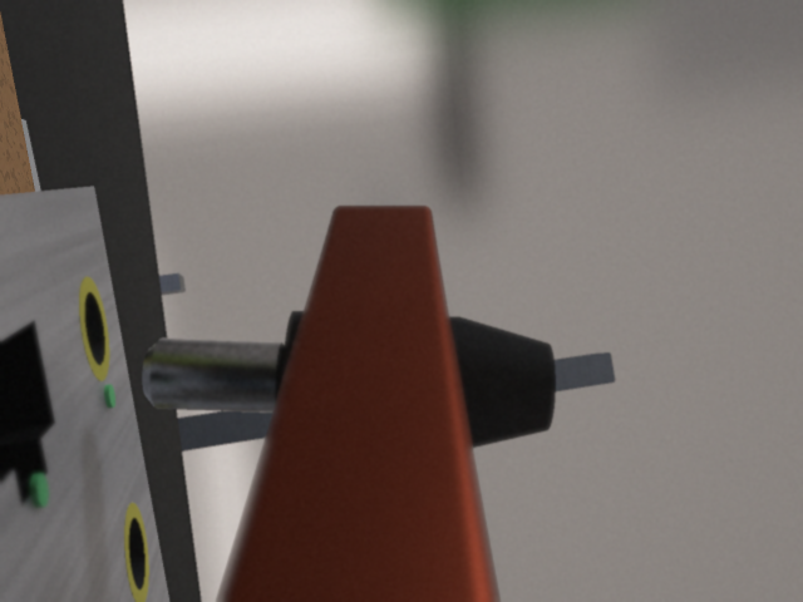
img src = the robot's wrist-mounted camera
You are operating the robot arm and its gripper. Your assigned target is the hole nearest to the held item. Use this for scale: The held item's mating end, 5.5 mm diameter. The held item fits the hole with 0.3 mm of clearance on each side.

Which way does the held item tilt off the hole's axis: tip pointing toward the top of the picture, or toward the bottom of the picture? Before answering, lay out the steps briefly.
Tip at x=149, y=372
30 mm back along its center line: x=533, y=386
If it were straight, that would be at x=520, y=318
The difference has a component of 66.1 px toward the bottom of the picture
At about 12.43 px/mm, that's 66.1 / 12.43 = 5.3 mm
Its tail end leans asin(5.3 / 30) = 10° that way, so its tip points toward the top of the picture
Final answer: Up
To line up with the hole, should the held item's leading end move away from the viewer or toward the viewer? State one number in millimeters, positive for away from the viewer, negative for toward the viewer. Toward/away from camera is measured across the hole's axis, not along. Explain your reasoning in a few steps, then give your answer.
Tip at x=149, y=372, hole at x=94, y=328
Gap along the axis ≈ 4.7 mm
Pushed straight in, it lands at x=87, y=382
Its miss has a component of 14.6 px toward the viewer
Scale that way ≈ 3.2 px/mm
Offset = 14.6 / 3.2 = 4.6 mm
Final answer: 4.6
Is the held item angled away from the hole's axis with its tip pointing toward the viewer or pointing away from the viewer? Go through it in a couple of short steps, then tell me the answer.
If it were straight, the held item would be seen about 80° from end-on
It's seen about 74° from end-on
Its tail end leans 80 - 74 = 6° toward the viewer, so its tip points away from the viewer
Final answer: Away
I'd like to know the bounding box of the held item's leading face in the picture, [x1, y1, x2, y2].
[142, 348, 157, 397]
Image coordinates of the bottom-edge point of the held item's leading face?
x=148, y=397
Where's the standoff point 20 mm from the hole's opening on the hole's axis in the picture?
x=334, y=295
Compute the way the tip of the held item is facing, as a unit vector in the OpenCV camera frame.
[-1.00, -0.04, -0.01]
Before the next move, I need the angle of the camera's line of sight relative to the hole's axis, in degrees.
77
